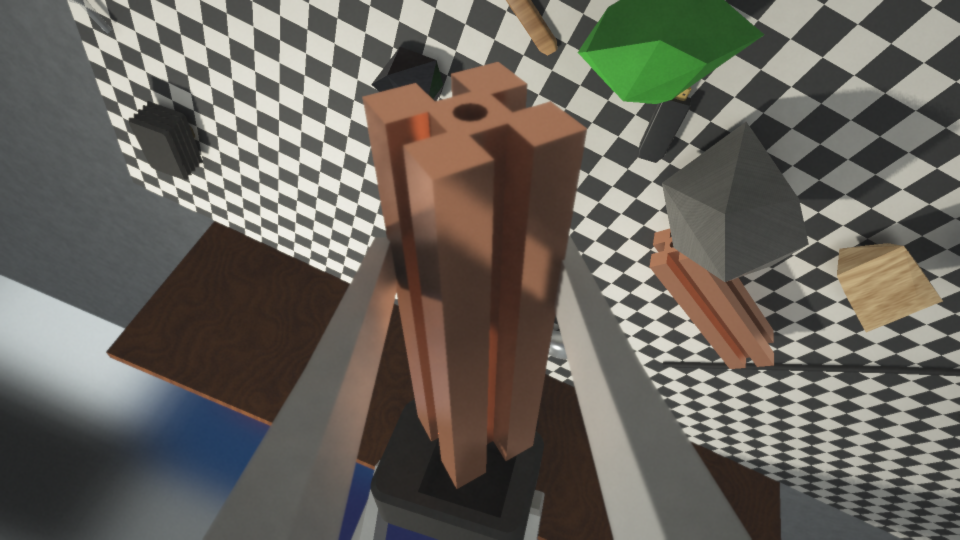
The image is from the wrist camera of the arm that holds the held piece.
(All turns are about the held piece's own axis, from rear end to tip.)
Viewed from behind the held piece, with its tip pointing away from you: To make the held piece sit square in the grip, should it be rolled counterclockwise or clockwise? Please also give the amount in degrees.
29° clockwise
